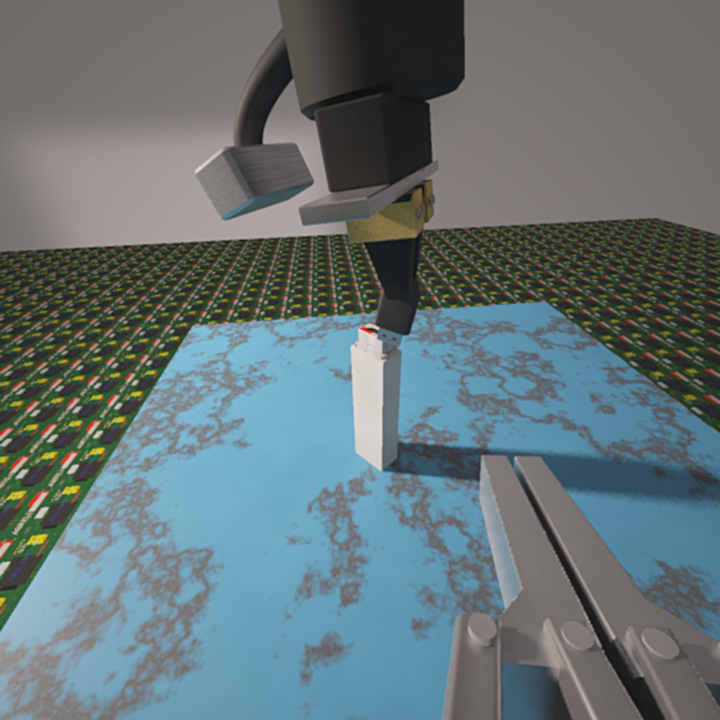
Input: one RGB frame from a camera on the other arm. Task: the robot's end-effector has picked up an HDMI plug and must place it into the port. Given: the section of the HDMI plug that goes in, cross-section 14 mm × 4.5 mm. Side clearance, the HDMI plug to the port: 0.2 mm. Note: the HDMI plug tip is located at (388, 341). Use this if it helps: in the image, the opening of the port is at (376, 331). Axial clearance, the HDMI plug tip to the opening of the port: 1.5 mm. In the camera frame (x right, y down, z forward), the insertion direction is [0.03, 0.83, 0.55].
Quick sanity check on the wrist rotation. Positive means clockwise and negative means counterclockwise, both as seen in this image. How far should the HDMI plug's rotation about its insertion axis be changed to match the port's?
26°
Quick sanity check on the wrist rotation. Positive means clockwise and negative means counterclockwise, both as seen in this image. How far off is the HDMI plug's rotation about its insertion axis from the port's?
-26°
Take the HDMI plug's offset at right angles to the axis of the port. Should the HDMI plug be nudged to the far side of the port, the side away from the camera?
Yes
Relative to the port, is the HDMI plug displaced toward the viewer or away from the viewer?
Toward the viewer
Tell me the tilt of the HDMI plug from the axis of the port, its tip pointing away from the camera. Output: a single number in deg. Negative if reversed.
3
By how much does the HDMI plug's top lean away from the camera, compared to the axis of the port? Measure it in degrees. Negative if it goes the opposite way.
-3
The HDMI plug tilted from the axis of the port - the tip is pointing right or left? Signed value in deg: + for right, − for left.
-11
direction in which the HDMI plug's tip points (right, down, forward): [-0.16, 0.79, 0.59]
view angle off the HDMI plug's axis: 58 degrees
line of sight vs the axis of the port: 61 degrees
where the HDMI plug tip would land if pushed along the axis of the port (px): (388, 343)
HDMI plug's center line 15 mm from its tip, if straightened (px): (389, 318)
